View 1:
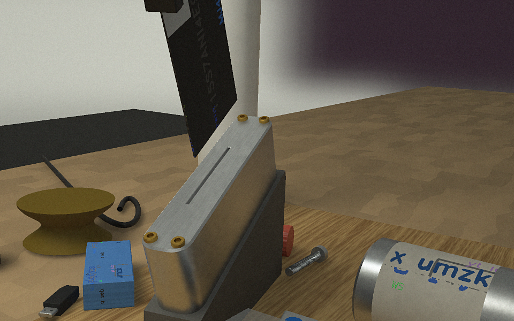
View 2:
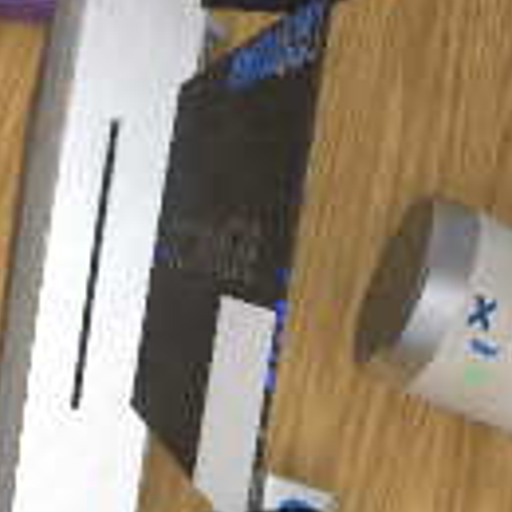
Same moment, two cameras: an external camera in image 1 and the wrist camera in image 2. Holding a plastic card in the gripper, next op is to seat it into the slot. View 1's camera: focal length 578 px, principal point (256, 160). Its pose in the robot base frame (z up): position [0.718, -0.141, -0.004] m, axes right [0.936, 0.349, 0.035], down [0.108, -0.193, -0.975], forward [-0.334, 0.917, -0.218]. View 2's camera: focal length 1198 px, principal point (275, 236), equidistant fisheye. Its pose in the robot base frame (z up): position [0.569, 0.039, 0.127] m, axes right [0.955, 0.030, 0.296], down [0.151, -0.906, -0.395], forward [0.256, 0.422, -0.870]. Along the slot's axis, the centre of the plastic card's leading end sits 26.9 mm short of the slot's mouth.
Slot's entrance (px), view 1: (209, 173)
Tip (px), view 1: (217, 126)
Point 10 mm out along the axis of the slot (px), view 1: (207, 157)
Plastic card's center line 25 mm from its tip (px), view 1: (208, 82)
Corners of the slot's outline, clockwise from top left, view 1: (227, 147), (230, 148), (189, 202), (186, 202)
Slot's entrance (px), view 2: (94, 262)
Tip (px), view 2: (156, 245)
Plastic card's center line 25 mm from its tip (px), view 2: (181, 249)
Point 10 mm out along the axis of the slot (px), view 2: (101, 261)
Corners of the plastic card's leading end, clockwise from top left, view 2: (178, 93), (183, 94), (136, 398), (130, 397)
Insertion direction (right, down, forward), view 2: [-0.27, 0.05, 0.96]
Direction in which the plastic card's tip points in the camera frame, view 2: [-0.24, -0.01, 0.97]
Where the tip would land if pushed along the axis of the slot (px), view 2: (132, 251)
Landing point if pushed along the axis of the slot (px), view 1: (223, 171)
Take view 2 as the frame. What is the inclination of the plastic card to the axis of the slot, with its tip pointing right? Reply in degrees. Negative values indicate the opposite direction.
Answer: 1
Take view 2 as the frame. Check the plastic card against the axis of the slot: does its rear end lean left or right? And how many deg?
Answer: 1 degree left
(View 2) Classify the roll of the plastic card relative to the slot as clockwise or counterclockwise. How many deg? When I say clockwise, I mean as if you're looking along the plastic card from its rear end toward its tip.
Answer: 0 degrees
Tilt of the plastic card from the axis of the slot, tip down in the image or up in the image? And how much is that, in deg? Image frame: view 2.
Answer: 4 degrees up
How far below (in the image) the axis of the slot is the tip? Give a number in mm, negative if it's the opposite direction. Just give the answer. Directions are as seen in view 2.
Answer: -2.1
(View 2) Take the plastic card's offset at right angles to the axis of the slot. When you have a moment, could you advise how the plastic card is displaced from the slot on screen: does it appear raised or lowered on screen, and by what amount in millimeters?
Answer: Raised, 2.1 mm
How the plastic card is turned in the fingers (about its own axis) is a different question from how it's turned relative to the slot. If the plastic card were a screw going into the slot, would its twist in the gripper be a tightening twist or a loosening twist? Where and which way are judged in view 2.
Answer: It would be a tightening twist of 9 degrees.
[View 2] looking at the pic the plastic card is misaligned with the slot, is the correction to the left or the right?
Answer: to the left
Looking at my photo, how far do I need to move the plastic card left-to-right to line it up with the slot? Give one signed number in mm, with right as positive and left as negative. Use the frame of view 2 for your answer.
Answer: -7.0 mm
